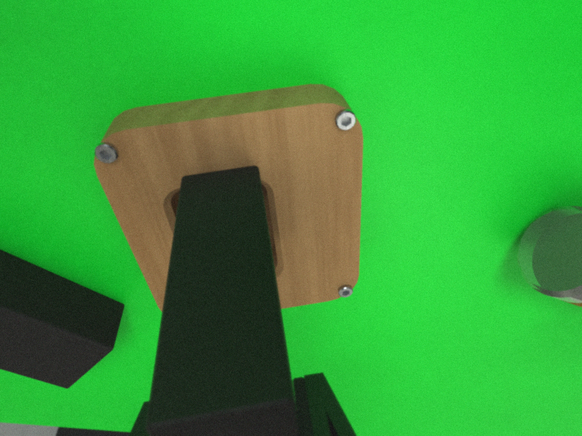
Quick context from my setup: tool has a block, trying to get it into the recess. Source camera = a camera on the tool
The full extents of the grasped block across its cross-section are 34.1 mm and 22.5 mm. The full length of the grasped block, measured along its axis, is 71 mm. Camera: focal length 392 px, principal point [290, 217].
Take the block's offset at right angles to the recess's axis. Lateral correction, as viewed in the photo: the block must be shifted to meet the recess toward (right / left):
Left
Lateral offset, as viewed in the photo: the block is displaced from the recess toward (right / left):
Right
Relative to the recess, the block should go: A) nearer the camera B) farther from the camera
B
